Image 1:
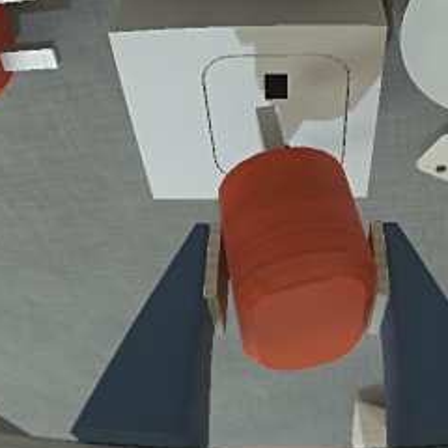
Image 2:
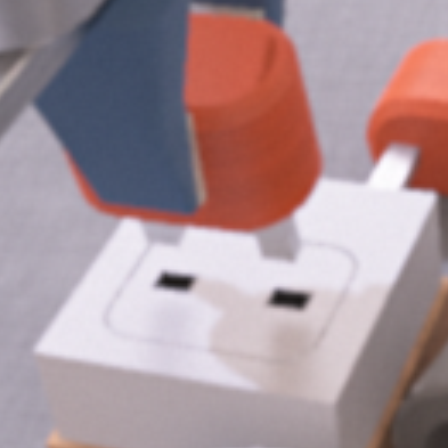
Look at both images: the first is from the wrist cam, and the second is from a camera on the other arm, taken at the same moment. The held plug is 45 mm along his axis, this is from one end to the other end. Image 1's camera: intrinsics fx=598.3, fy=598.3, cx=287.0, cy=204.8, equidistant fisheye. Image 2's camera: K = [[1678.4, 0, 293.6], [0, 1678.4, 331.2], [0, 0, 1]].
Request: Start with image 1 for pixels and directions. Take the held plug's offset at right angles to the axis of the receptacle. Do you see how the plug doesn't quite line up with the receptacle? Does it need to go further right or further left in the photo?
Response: It needs to go further right.
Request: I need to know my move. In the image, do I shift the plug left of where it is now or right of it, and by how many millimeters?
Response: Right of it, 2.2 mm
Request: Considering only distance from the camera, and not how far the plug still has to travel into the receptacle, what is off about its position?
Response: It is too far from the camera
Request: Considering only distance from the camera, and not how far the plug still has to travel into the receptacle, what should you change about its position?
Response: Move it closer to the camera
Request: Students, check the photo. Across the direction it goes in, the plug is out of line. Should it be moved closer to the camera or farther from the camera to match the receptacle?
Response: Closer
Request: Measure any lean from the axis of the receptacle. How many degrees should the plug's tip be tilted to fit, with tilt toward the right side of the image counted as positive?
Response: 11°
